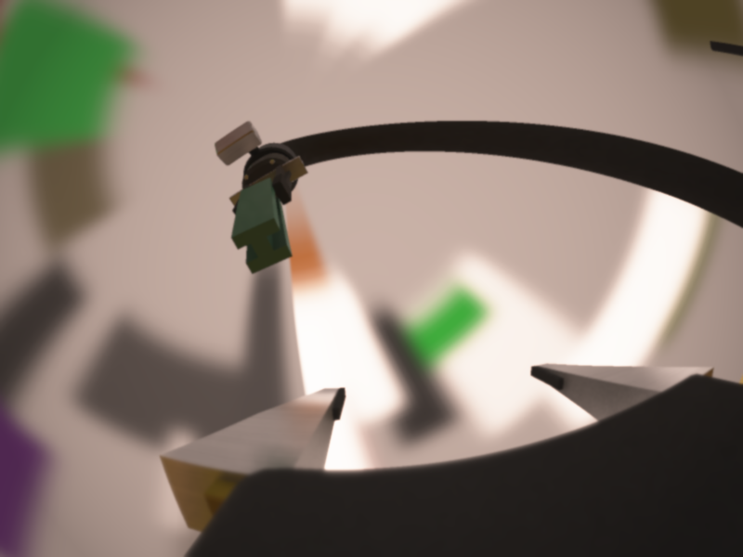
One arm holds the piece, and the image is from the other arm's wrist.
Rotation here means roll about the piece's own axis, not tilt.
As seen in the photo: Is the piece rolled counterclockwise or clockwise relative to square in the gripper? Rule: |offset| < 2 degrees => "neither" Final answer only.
clockwise
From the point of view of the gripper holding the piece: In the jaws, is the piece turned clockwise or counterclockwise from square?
counterclockwise
